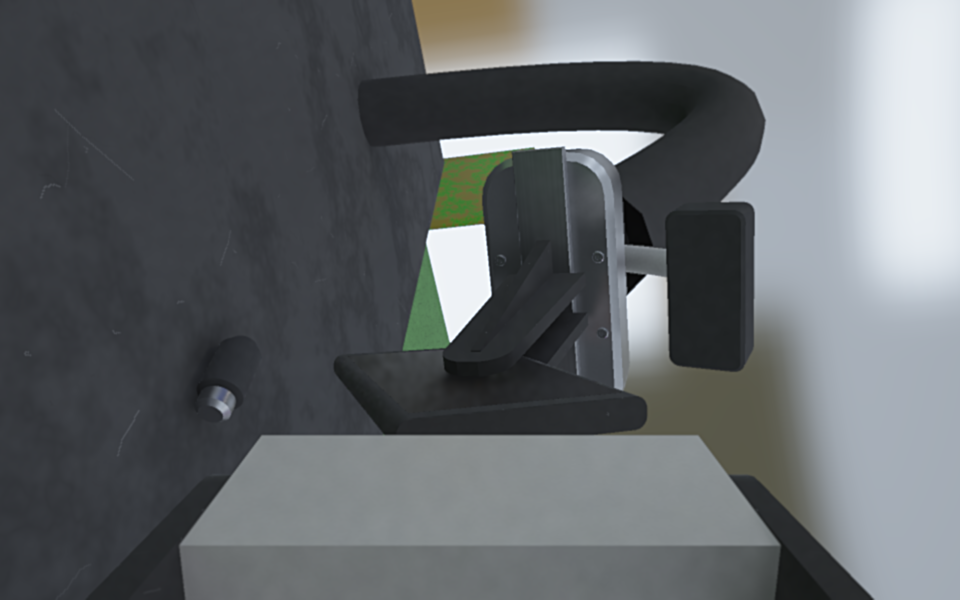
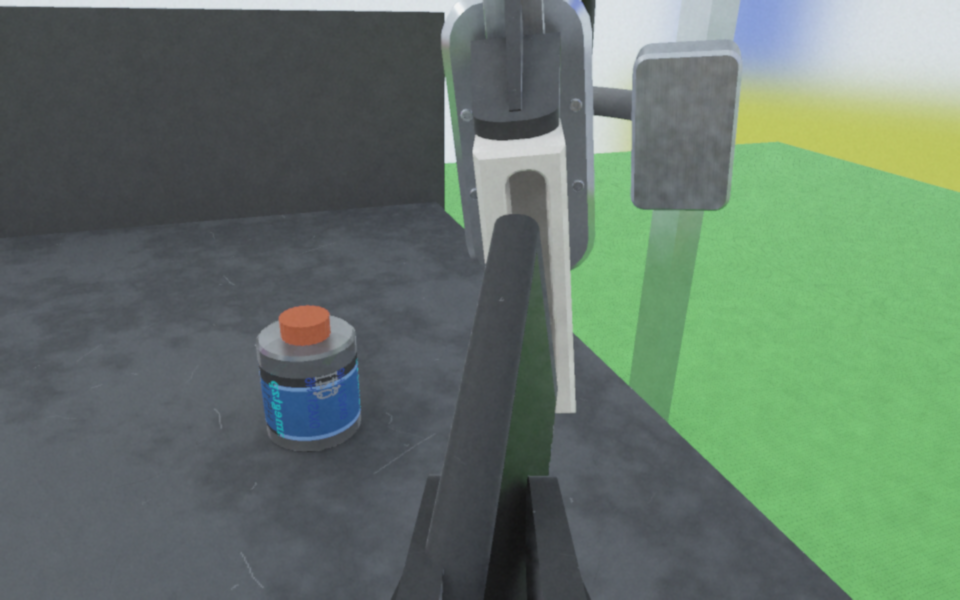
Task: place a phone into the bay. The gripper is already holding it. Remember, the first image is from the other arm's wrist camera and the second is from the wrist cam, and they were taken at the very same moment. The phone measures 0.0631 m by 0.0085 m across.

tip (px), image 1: [530, 425]
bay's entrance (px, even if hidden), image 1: [494, 479]
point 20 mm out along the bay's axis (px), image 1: [492, 434]
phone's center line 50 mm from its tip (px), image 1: [462, 385]
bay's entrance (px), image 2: [533, 290]
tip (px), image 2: [530, 318]
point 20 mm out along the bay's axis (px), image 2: [535, 333]
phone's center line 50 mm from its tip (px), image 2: [496, 547]
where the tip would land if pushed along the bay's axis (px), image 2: [528, 260]
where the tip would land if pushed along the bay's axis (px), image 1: [540, 482]
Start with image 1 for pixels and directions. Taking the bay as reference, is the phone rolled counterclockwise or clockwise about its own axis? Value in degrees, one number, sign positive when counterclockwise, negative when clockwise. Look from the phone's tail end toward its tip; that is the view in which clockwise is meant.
1
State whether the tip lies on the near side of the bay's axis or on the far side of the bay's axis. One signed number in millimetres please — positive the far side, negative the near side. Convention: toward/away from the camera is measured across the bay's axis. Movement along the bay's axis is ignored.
1.6
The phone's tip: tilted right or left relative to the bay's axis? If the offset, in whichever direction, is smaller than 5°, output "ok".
right
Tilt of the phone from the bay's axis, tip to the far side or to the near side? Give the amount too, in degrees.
near side, 7°
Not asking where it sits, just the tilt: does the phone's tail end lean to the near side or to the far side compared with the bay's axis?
far side
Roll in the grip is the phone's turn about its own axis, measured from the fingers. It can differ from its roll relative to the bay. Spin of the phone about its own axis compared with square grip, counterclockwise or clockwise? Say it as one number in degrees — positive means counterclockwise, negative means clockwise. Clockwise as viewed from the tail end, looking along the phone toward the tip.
8
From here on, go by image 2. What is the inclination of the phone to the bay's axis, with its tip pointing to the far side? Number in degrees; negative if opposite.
-20
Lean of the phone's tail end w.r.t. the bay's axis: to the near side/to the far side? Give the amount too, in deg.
far side, 20°
